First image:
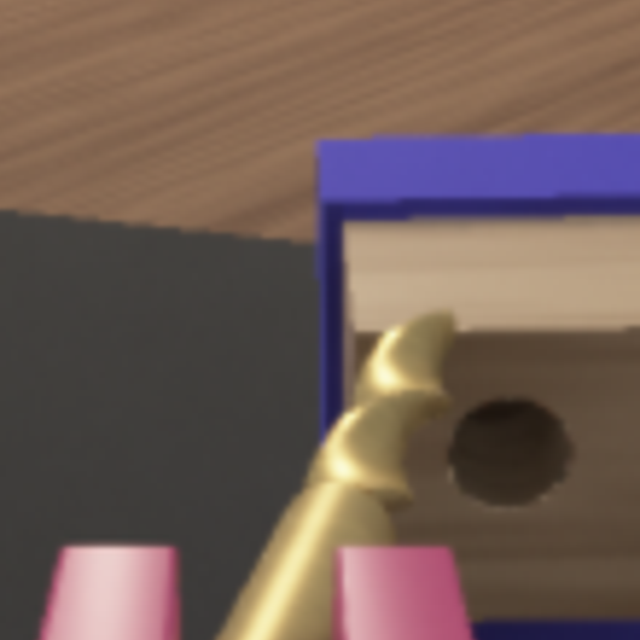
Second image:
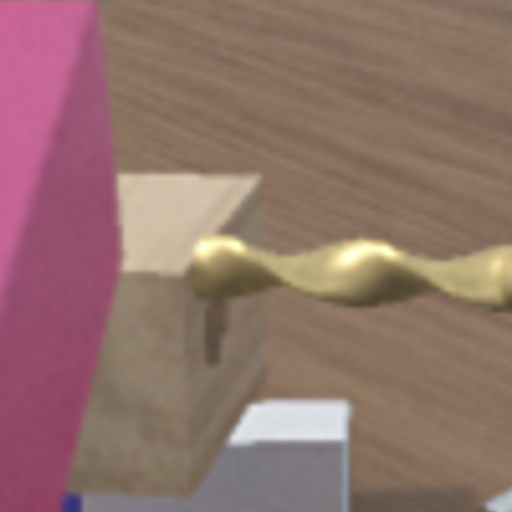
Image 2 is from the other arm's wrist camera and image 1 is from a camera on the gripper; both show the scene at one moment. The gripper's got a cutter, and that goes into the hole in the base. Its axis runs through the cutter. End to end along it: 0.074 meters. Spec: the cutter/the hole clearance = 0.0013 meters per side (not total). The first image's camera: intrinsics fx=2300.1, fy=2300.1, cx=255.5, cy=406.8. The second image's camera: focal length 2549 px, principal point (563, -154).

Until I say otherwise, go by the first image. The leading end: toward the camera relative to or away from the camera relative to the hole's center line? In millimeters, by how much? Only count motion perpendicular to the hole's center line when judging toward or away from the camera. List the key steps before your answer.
The first image: leading end at (426, 347), hole at (509, 454)
The second image: leading end at (201, 266), hole at (215, 327)
Let g be the gap along the axis, d the offset away from the first image's camera, and s the offset to the right in the first image
s ≈ -5.2 mm
In the first image it looks -10.6 mm out along the axis: 0.45 g + 0.89 d + 0.03 s = -10.6
In the second image it looks -2.2 mm out along the axis: 0.97 g + 0.14 d + 0.22 s = -2.2
Solving: g = 0.7 mm, d = -12.1 mm
So: 12.1 mm toward
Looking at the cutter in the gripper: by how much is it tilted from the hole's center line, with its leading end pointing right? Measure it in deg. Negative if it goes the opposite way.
11
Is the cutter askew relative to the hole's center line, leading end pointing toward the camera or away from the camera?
away
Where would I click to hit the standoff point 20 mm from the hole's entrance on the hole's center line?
(533, 562)
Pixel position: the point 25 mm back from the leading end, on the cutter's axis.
(377, 451)
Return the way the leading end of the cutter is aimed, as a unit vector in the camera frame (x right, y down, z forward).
[0.22, -0.34, 0.91]
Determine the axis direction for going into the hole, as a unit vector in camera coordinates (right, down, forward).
[0.00, -0.42, 0.91]
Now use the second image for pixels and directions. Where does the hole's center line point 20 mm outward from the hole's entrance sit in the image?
(370, 333)
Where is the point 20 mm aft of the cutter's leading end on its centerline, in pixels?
(348, 272)
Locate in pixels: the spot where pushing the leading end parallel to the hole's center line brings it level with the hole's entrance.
(196, 266)
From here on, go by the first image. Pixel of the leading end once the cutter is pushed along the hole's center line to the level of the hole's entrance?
(426, 345)
